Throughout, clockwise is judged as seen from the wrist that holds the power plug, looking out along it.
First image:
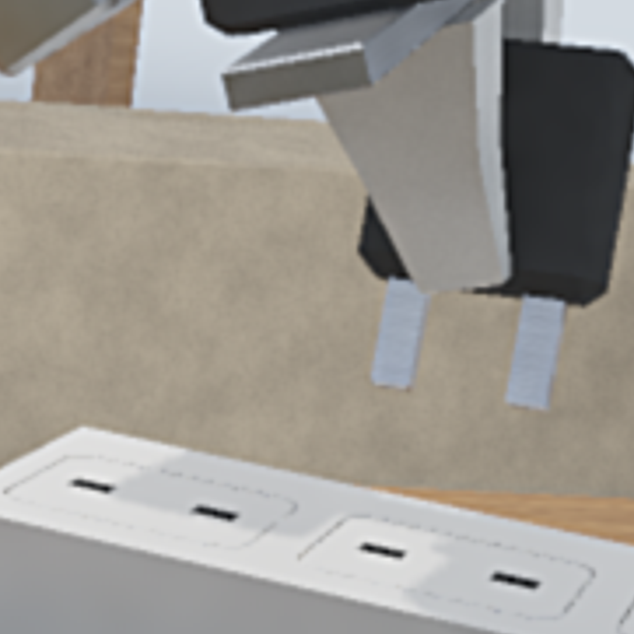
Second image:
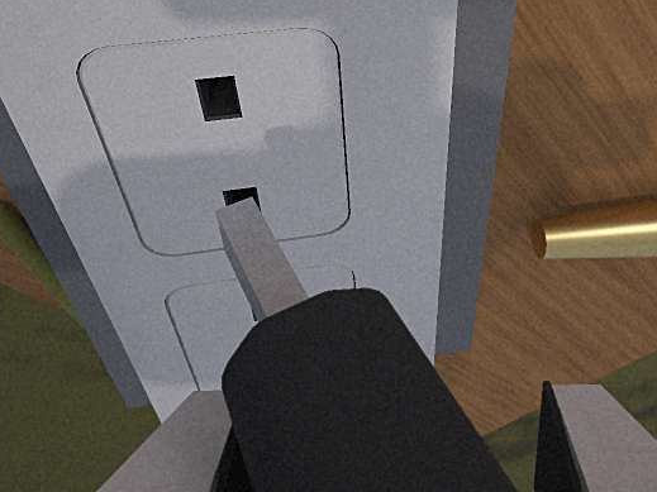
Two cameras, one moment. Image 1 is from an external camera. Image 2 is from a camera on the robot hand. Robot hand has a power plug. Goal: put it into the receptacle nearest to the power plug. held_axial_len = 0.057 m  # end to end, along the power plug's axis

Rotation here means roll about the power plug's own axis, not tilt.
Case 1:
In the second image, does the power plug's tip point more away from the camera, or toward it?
Away
